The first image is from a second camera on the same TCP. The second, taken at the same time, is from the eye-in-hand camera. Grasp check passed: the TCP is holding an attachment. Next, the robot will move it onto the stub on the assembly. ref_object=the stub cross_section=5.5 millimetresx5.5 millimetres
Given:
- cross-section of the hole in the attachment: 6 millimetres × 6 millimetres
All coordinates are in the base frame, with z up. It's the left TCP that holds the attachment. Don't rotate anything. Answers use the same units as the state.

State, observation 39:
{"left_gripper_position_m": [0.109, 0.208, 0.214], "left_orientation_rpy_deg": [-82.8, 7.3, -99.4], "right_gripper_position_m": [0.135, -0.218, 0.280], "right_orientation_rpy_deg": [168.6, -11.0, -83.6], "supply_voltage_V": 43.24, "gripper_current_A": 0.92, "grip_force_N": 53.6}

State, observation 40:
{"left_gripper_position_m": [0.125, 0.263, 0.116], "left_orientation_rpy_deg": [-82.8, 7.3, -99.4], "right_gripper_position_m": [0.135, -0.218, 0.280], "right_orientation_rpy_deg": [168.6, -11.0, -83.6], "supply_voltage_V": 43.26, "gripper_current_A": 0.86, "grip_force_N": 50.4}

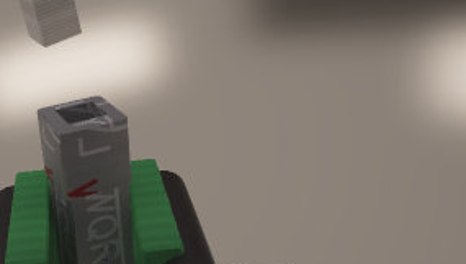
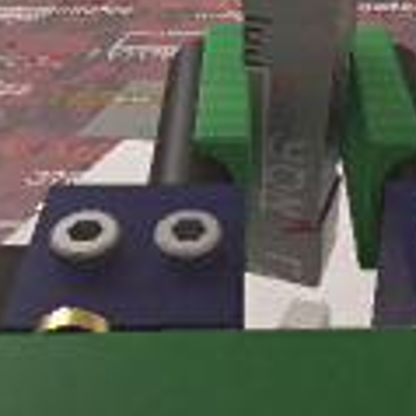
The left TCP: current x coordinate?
0.125 m
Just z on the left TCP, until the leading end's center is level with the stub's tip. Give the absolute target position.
[0.125, 0.263, 0.105]
